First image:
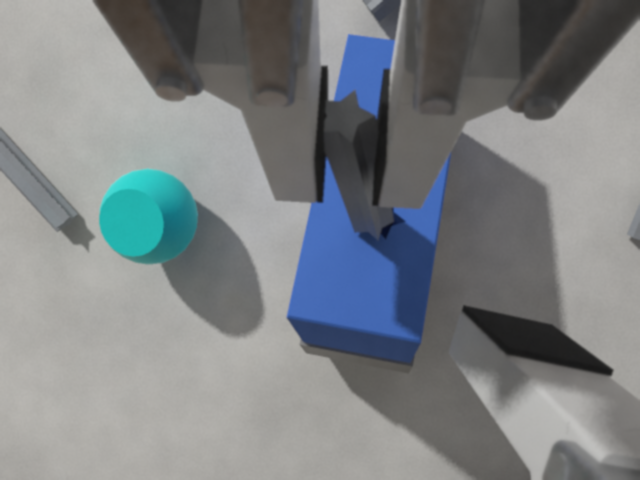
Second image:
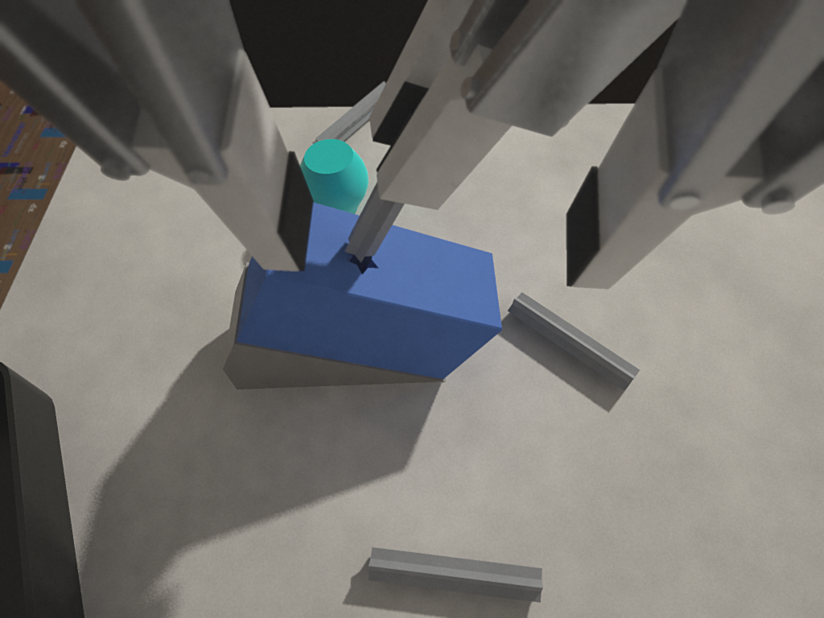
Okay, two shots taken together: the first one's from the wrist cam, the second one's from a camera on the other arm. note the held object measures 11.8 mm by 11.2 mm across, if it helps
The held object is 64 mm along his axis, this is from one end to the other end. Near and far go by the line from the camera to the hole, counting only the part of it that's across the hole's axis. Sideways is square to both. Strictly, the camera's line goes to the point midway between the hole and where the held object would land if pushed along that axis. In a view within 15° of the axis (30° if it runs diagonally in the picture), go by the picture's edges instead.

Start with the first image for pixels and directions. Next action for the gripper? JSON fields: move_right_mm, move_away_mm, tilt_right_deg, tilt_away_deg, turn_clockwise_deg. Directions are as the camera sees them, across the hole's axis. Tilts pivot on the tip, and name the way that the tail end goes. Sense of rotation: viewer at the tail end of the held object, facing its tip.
{"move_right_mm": 2.8, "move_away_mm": 1.9, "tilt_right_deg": 5, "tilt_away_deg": 0, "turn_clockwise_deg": 8}
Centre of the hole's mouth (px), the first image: [382, 217]
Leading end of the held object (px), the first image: [372, 221]
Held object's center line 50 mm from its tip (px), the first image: [352, 147]
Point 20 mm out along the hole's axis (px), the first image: [383, 192]
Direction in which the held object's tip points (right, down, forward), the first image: [0.16, 0.30, 0.94]
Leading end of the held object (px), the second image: [358, 249]
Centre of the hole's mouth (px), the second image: [362, 259]
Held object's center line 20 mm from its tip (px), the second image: [379, 212]
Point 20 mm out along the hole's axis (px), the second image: [383, 227]
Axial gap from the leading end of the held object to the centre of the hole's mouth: 1.9 mm
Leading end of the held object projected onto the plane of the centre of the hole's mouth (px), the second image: [357, 252]
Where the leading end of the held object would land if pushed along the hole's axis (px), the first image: [372, 223]

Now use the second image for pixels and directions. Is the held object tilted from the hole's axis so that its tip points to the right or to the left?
Right

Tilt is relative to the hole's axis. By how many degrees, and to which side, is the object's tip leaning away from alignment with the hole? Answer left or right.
2.7 degrees, right
